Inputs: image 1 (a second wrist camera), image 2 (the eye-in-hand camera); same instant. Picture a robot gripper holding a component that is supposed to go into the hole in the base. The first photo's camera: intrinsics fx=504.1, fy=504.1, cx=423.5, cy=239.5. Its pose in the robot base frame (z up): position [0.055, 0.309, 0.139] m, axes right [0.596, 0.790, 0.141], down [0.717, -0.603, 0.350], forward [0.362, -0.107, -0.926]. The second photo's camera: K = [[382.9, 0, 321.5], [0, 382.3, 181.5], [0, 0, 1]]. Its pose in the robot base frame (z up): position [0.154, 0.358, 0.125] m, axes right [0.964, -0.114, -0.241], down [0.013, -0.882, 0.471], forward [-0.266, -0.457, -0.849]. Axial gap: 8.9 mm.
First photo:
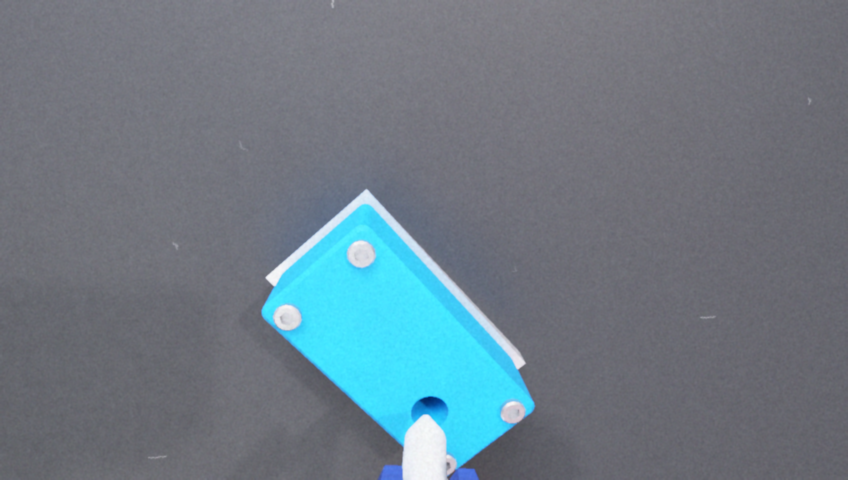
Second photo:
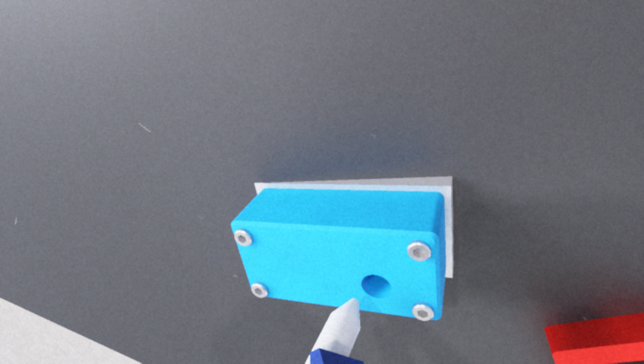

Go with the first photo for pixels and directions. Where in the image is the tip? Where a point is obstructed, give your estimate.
(425, 419)
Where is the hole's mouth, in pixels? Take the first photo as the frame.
(429, 412)
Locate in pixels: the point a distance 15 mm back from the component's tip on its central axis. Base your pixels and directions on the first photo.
(424, 458)
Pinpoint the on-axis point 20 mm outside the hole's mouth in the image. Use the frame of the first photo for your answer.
(437, 465)
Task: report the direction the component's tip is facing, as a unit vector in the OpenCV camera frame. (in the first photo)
[0.02, -0.24, 0.97]
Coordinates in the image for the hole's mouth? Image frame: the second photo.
(376, 286)
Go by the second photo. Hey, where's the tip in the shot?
(355, 301)
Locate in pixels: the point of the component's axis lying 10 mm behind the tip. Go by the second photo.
(343, 326)
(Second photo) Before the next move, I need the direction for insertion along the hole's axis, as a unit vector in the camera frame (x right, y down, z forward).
[0.33, -0.47, 0.82]
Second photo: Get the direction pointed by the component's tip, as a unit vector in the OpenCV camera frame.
[0.42, -0.51, 0.76]
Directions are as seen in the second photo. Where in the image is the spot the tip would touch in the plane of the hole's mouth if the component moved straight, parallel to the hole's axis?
(362, 281)
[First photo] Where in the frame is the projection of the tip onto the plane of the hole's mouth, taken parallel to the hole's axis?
(423, 398)
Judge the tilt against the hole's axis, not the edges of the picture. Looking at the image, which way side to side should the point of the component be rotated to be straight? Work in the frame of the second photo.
Left
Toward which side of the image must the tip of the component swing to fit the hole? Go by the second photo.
Left
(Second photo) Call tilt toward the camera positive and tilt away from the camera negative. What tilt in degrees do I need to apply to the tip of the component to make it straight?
-4°
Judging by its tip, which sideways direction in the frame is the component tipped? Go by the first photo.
Right
